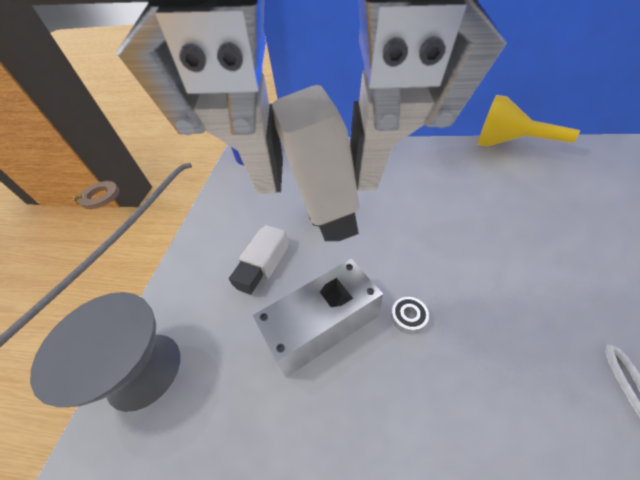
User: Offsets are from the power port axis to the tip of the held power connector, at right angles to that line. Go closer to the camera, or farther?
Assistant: Farther.
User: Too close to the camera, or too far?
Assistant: Too close.
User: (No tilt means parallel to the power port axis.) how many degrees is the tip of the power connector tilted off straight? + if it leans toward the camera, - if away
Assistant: -4°
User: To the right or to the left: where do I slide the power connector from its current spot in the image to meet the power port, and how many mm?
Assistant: To the left, 3 mm
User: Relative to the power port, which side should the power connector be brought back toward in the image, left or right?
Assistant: Left
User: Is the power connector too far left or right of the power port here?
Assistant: right
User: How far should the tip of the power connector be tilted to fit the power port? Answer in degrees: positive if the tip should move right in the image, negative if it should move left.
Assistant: -8°
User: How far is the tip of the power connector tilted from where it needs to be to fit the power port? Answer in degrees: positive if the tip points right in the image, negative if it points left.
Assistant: +8°
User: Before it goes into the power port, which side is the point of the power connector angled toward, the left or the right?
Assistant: It's angled toward the right.
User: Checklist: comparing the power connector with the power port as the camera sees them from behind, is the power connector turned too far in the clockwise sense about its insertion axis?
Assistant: Yes
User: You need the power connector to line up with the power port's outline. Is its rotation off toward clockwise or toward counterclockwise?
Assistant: It's off toward clockwise.
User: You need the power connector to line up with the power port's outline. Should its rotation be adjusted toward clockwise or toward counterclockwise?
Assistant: It should be adjusted toward counterclockwise.
